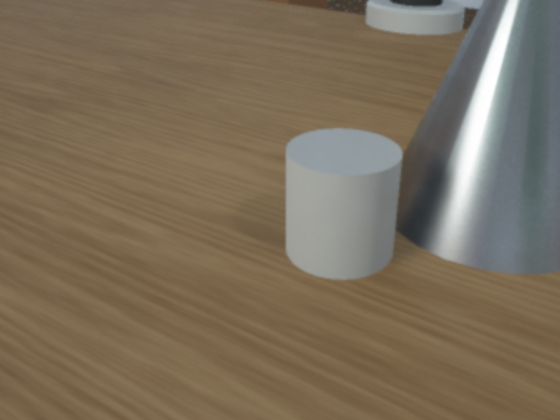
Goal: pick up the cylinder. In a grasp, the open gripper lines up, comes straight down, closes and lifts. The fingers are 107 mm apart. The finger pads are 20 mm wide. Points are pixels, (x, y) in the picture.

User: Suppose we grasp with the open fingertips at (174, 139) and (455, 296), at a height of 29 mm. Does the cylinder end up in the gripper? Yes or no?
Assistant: No
